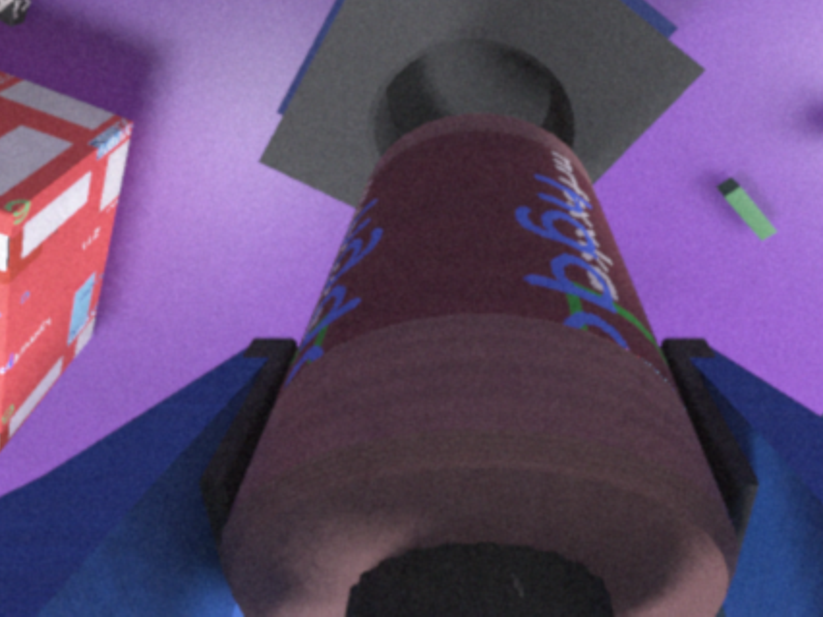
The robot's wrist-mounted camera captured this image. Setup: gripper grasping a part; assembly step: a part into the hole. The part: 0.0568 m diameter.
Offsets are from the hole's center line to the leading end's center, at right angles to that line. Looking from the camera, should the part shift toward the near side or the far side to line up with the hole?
Near side

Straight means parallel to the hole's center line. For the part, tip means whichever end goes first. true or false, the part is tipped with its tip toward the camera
false

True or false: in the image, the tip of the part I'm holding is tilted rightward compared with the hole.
True

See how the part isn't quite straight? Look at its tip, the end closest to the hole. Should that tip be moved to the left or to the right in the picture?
Left
